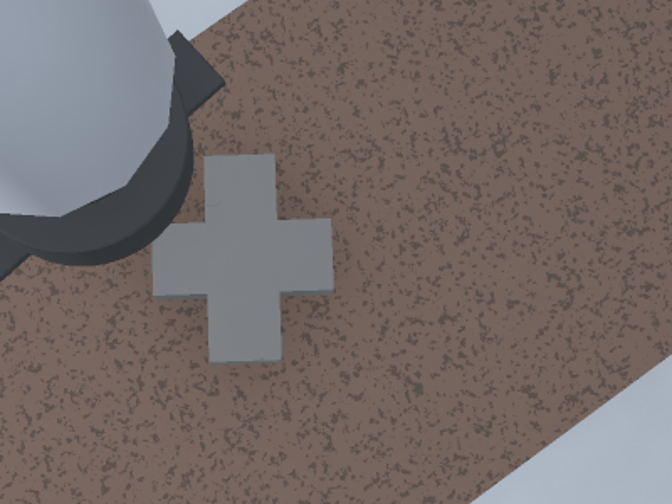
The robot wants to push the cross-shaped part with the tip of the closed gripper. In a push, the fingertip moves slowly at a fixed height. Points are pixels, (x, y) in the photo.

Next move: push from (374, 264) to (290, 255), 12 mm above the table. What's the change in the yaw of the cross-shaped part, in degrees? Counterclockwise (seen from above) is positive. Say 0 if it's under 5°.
0
